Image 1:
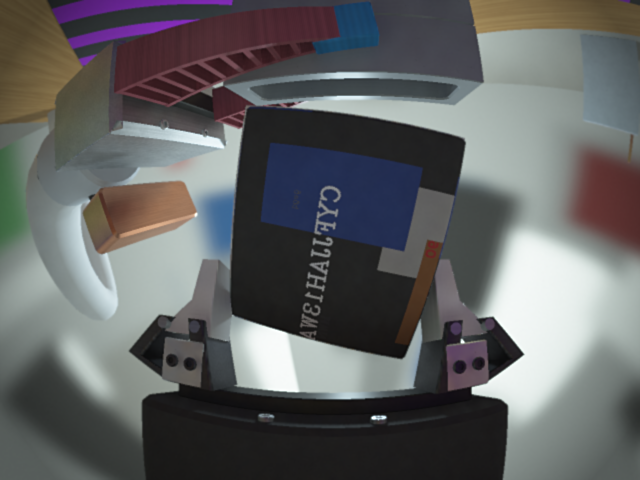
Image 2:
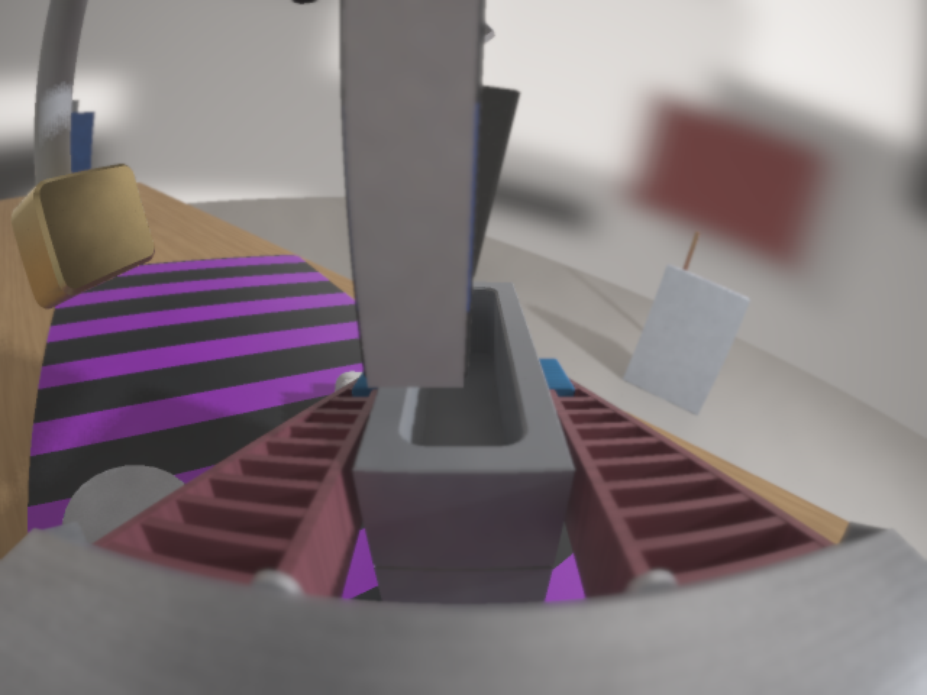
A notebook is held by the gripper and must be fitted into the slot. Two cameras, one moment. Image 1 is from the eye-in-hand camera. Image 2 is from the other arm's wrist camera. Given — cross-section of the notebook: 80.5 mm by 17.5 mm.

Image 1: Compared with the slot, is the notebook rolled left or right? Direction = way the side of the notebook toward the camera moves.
Left

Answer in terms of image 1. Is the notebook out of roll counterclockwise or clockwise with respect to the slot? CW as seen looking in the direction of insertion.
Counterclockwise

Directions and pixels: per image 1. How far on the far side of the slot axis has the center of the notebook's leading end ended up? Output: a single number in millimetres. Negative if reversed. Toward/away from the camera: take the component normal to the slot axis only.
-9.8

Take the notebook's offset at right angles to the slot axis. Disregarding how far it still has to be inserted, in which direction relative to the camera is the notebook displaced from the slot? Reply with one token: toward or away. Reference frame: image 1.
toward

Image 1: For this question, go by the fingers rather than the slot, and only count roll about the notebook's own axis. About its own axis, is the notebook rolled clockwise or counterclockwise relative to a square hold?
Counterclockwise

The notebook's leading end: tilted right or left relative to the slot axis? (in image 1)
Right

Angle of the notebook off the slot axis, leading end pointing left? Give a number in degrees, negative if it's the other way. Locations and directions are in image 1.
-9

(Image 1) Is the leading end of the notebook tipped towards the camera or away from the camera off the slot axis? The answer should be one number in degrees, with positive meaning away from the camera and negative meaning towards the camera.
-2

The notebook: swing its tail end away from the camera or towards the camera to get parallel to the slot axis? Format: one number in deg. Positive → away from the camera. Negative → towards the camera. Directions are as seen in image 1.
-2
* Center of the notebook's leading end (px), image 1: x=354, y=118
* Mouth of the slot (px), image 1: x=353, y=87
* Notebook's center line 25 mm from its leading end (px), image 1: x=343, y=184
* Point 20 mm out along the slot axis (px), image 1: x=353, y=133
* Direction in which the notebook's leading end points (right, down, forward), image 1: [0.16, -0.95, -0.27]
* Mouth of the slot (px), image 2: x=463, y=338
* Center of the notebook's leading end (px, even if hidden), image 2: x=422, y=277
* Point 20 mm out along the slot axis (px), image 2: x=463, y=260
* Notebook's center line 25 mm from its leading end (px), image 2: x=421, y=174
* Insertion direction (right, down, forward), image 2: [0.00, 0.90, 0.43]
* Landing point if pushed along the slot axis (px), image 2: x=424, y=337
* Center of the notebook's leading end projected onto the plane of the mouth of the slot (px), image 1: x=353, y=79
